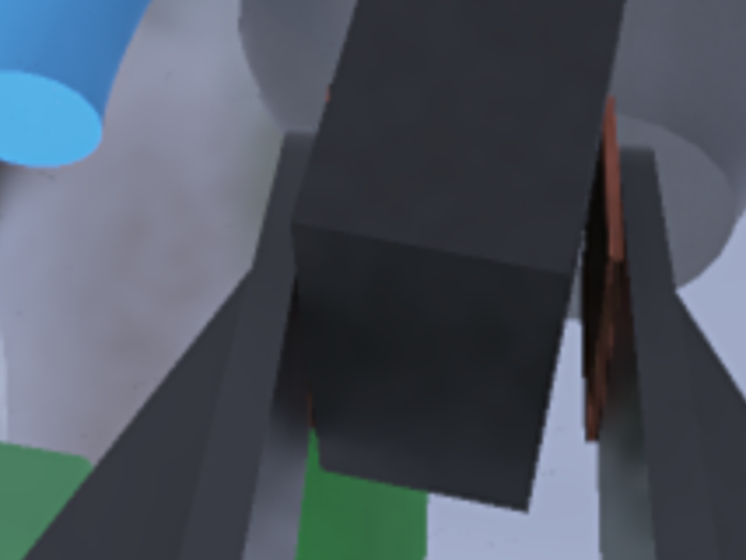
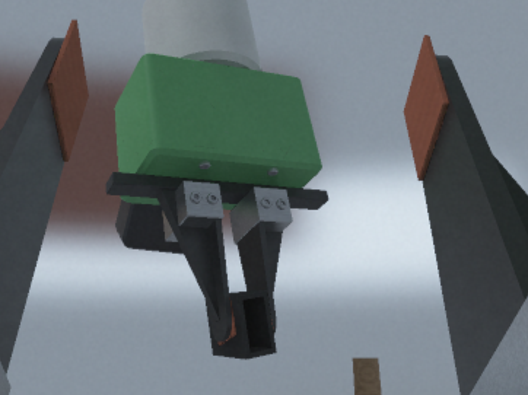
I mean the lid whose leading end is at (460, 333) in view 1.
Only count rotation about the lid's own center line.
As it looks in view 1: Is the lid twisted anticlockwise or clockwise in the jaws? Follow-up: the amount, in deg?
clockwise, 9.1°
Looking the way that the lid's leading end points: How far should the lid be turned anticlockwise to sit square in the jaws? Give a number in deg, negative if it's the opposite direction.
9.1
